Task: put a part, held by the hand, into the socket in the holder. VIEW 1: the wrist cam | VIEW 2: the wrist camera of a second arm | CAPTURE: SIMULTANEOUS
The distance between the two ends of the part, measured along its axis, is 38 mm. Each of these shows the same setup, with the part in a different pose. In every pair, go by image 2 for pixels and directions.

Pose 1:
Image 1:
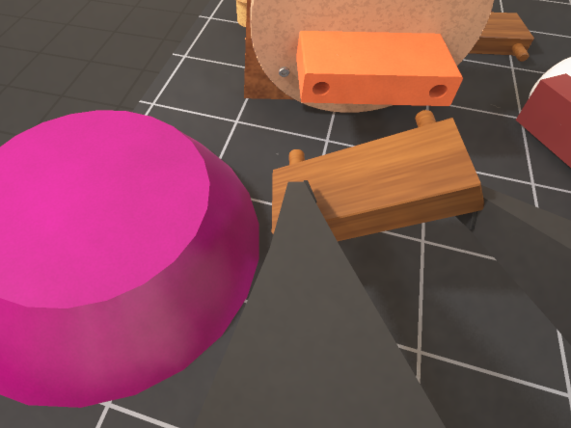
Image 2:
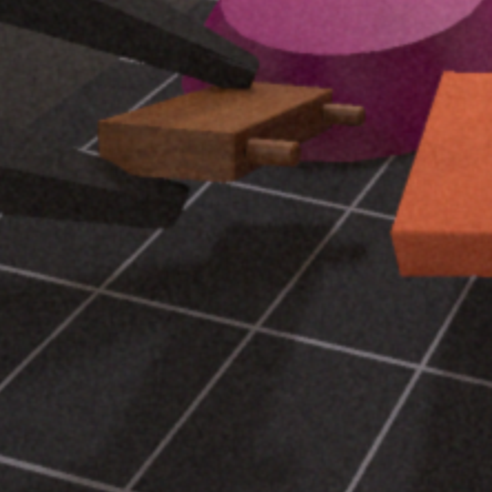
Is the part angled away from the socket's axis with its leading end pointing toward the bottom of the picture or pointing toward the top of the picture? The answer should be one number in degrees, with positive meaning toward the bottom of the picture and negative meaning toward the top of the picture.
4

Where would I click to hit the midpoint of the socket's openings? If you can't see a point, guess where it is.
[424, 164]

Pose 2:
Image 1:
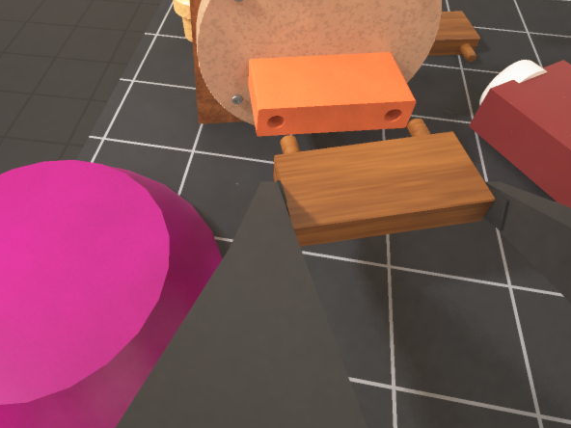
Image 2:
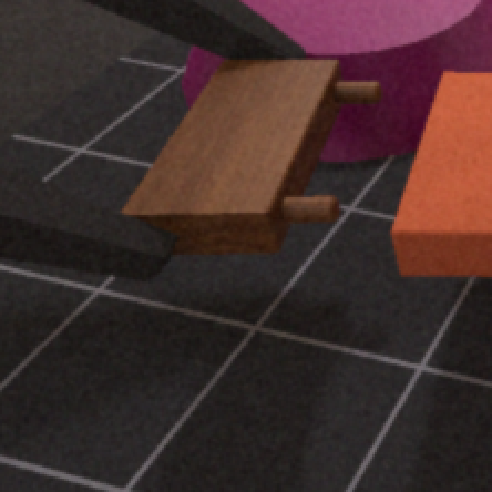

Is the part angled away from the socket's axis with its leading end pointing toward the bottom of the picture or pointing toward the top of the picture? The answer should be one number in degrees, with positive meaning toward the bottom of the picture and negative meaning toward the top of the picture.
-2

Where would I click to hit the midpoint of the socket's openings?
[424, 164]
